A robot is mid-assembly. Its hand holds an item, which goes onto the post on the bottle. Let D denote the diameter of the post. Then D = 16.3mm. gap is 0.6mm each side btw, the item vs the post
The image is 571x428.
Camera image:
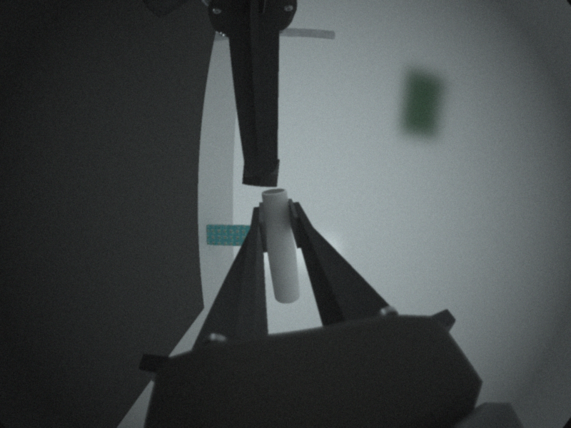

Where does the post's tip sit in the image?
(274,191)
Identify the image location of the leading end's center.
(259,184)
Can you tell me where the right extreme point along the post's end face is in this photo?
(286,189)
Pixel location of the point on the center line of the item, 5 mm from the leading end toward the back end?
(260,177)
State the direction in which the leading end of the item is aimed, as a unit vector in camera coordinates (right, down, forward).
[-0.10, 0.97, 0.20]
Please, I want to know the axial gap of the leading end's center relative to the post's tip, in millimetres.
4
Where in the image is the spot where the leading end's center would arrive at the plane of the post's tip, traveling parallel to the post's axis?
(260,191)
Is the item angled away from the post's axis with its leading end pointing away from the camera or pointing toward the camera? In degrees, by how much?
5 degrees toward
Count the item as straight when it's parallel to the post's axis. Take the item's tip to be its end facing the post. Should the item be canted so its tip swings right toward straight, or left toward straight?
Right
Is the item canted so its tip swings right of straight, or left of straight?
Left
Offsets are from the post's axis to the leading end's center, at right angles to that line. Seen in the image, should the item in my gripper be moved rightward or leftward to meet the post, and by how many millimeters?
Rightward, 9 mm
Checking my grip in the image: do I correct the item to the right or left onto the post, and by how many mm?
Right, 9 mm
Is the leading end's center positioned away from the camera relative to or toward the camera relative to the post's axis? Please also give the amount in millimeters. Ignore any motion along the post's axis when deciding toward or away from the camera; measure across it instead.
Hard to tell from this view: somewhere between 5 mm toward and 8 mm away. A closer look or another angle would help.
